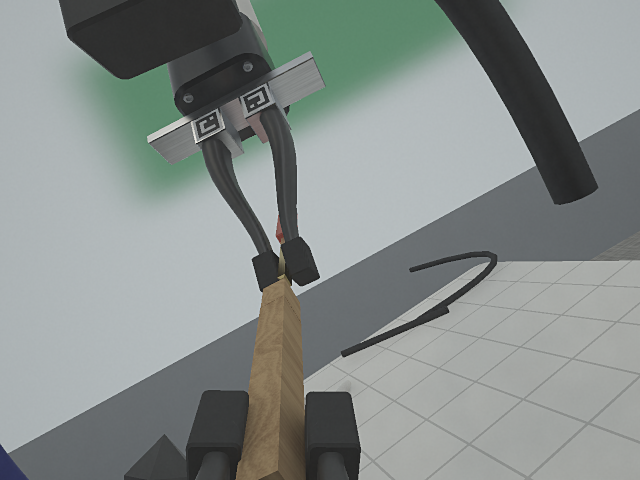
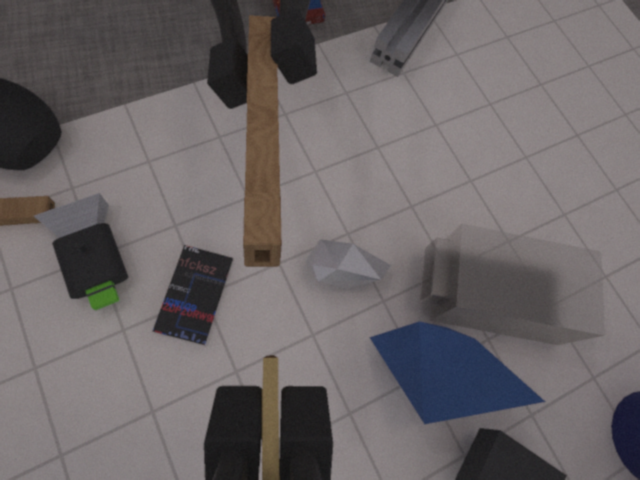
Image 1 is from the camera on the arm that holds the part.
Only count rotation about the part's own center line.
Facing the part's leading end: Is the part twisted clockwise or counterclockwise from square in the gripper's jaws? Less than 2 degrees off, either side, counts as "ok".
Clockwise

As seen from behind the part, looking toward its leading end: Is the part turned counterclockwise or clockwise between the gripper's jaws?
Counterclockwise
